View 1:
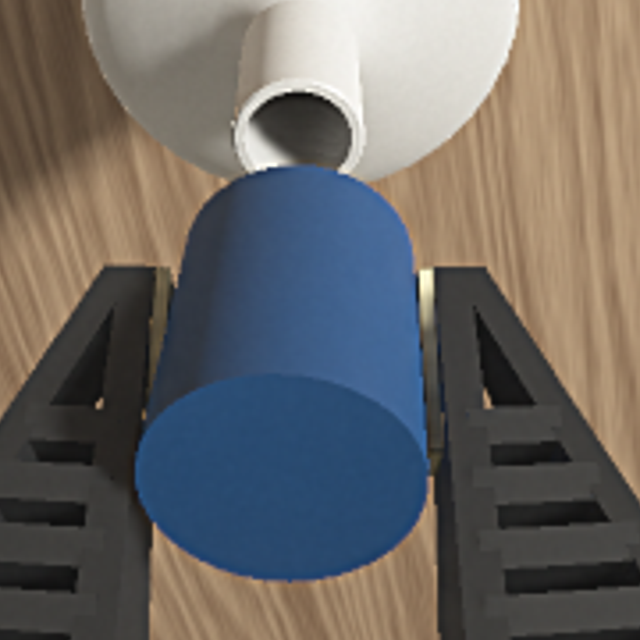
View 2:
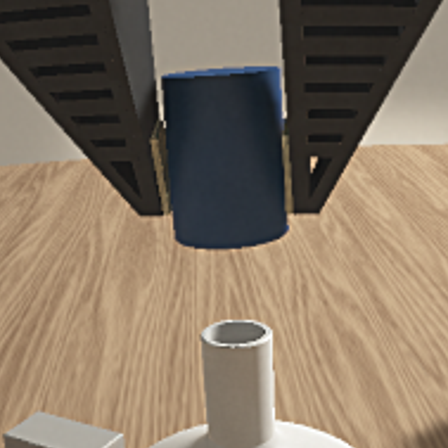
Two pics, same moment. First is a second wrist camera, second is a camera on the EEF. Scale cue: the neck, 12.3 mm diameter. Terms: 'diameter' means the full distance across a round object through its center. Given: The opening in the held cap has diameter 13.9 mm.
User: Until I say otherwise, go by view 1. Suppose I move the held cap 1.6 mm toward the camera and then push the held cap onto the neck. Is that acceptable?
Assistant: Not yet. Tilt the held cap's tail end 2° right, pivoting on its leading end. Then make that move, and push it straight on.
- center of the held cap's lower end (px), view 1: [299, 262]
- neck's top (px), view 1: [298, 139]
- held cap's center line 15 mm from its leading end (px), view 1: [289, 376]
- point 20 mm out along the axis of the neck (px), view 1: [296, 260]
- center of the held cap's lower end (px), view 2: [231, 234]
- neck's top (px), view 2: [236, 332]
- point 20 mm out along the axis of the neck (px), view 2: [231, 220]
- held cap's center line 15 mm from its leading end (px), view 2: [225, 143]
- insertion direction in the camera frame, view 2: [0.01, 0.92, 0.39]
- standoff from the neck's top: 18.0 mm
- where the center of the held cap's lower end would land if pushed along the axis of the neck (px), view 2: [236, 336]
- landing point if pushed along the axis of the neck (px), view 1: [300, 154]
